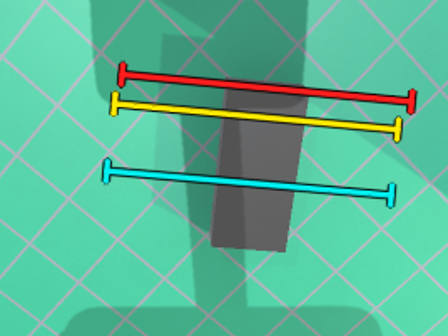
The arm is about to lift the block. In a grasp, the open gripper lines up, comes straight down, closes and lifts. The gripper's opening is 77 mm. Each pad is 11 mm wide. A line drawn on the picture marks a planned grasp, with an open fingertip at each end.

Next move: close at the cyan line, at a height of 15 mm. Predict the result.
The fingers miss it, and close on air.
